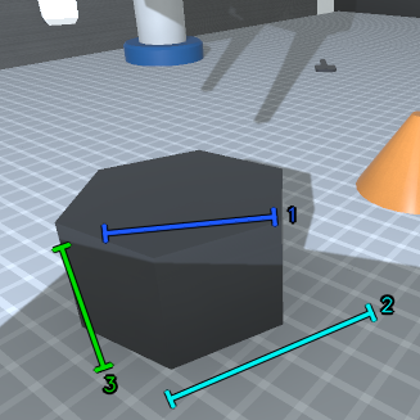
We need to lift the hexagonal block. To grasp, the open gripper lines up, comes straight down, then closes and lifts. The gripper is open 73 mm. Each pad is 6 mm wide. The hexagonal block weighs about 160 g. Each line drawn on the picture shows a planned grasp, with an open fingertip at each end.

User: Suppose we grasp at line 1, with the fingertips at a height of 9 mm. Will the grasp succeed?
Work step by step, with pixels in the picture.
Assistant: Open fingertips: (105, 233) and (274, 216)
Way in: clear.
The fingers overlap it by 33 mm from their tips.
They only catch its edge, so the first finger pushes it aside.
Answer: No
